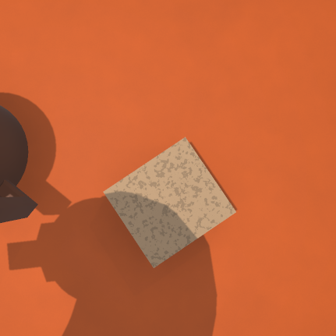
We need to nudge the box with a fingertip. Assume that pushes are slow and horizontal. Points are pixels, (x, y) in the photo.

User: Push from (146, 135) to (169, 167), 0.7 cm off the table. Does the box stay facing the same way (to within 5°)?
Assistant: No.
